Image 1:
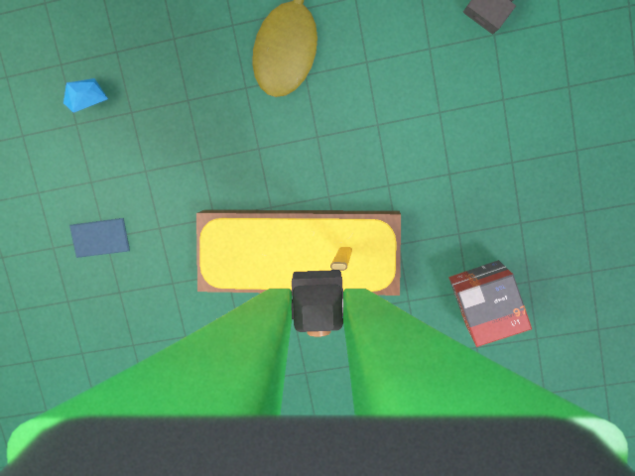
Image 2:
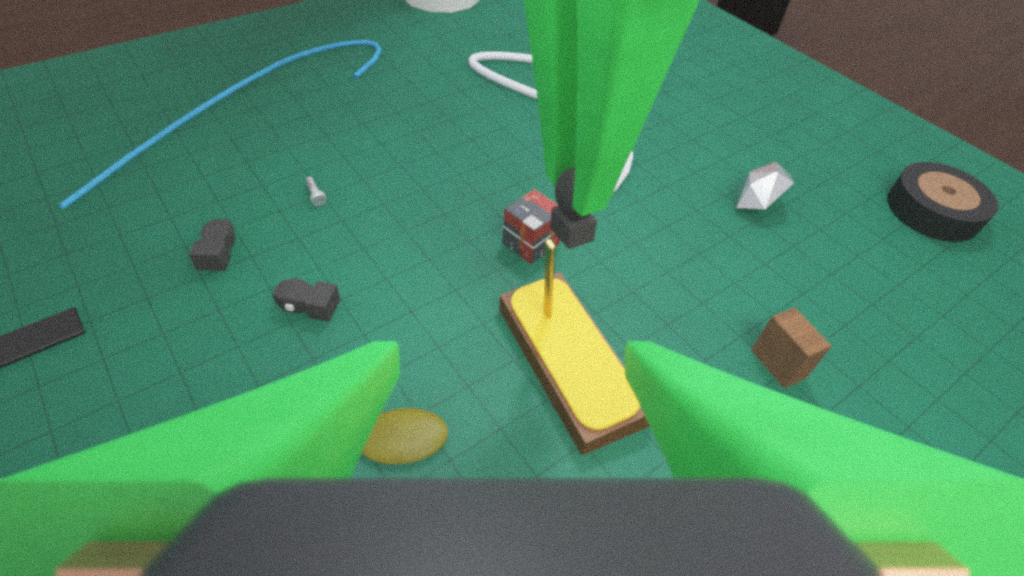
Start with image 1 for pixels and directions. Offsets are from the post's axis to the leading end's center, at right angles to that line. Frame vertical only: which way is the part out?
Toward the bottom
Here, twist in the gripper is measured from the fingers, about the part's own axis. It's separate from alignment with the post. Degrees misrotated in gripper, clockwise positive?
-2°
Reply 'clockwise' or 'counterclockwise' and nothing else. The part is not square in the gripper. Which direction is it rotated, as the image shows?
counterclockwise
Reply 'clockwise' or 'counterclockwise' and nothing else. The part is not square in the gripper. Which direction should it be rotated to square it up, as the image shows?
clockwise
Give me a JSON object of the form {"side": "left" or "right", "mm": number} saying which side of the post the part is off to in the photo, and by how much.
{"side": "left", "mm": 6.6}
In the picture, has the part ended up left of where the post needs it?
Yes
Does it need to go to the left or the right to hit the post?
right
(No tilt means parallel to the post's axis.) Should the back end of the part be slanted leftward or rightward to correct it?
It should be slanted leftward.
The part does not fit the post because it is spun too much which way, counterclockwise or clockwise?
counterclockwise
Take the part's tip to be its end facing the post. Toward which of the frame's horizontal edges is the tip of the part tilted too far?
Toward the top edge
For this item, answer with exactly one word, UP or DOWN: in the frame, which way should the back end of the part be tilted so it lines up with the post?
UP
